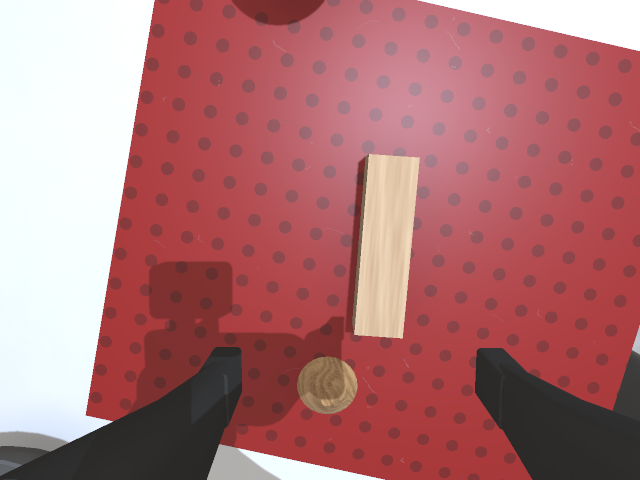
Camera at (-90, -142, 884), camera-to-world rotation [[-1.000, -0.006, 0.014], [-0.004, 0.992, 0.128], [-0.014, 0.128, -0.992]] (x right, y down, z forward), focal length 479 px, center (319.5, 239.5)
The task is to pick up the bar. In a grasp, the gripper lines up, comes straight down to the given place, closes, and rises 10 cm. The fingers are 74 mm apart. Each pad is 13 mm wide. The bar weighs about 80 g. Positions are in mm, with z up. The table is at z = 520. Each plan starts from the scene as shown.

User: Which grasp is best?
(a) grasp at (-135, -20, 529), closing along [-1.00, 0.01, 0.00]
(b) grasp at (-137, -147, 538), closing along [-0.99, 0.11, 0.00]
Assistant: (b)

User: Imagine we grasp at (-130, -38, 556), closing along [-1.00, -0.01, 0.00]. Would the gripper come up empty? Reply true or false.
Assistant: true

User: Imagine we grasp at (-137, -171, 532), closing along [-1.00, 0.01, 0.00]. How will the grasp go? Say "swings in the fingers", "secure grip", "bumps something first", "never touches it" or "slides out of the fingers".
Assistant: never touches it

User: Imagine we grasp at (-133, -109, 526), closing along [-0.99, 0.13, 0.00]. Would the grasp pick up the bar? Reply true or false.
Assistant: true

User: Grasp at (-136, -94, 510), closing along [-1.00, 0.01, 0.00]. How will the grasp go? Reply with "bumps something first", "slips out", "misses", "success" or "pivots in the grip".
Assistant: bumps something first

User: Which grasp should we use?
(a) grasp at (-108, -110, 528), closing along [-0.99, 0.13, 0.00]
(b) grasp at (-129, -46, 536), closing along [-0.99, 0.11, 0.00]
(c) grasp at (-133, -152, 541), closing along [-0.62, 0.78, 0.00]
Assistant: (b)
